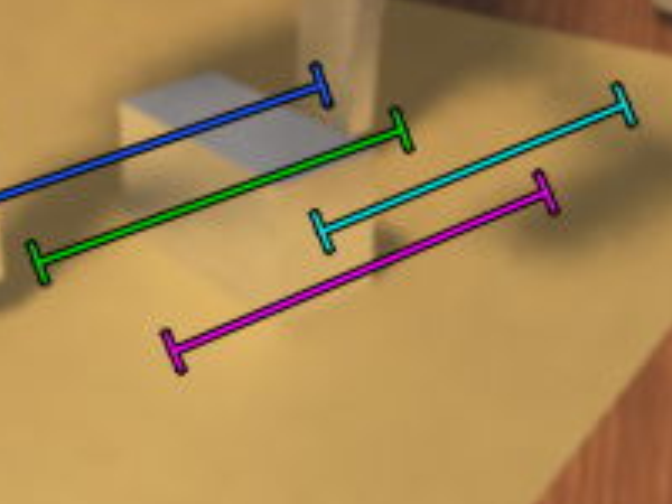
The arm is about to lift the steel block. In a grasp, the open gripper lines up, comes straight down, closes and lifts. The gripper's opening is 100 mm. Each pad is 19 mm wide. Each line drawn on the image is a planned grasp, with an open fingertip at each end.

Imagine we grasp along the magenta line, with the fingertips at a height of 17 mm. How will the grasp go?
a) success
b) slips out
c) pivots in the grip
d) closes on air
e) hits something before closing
d
